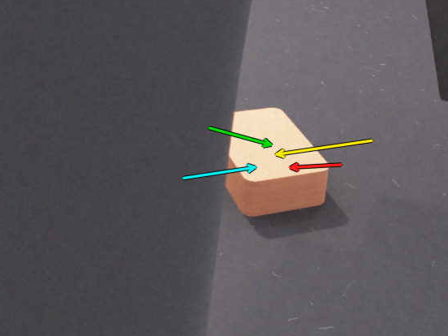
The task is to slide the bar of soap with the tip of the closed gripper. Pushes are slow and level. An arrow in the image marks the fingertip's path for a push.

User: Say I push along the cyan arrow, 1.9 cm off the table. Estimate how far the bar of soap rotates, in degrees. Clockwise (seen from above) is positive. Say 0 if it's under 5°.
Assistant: -18
